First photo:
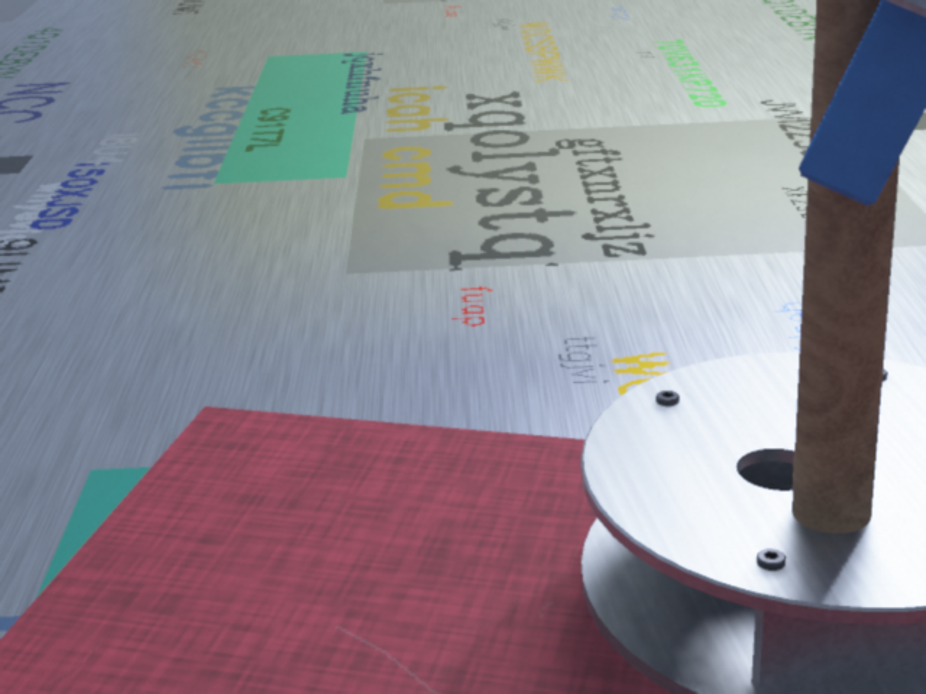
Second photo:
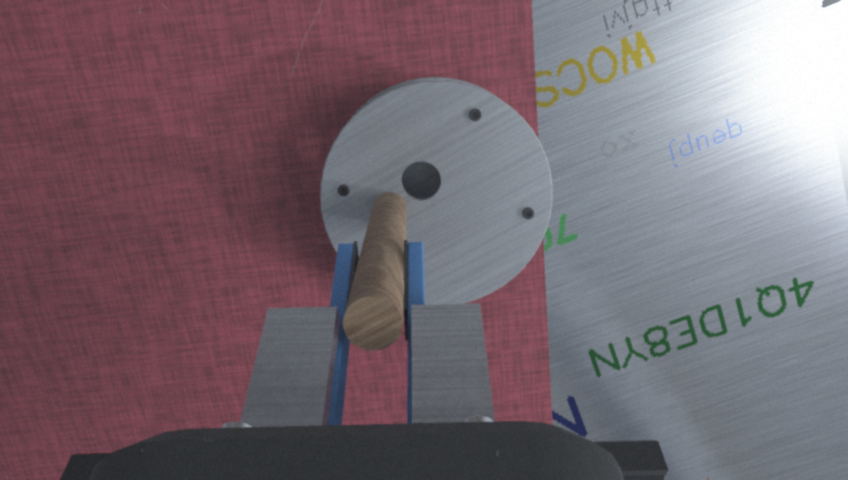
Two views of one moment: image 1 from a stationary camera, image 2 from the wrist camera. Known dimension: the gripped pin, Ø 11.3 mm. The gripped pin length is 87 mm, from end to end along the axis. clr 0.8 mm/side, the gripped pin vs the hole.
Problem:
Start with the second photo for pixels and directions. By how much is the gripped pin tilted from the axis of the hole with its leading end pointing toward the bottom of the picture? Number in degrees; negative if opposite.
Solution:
1

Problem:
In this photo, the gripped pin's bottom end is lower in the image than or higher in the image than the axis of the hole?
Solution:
Lower

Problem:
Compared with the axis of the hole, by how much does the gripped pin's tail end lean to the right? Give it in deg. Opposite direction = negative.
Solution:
0

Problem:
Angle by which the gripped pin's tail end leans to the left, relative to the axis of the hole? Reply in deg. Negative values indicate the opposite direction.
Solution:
0
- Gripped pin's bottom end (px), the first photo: (831, 512)
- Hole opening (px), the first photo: (778, 469)
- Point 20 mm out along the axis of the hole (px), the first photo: (786, 351)
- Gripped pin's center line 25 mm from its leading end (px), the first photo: (841, 356)
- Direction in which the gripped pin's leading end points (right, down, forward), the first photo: [0.06, 0.90, 0.42]
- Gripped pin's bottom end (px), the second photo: (389, 208)
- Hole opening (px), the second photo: (421, 181)
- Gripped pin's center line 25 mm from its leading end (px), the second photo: (386, 230)
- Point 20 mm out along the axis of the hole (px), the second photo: (421, 196)
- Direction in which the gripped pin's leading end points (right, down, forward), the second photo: [-0.02, -0.30, 0.95]
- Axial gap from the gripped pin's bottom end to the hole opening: 0.3 mm
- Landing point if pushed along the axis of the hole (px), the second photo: (389, 208)
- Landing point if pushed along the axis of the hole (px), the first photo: (831, 513)
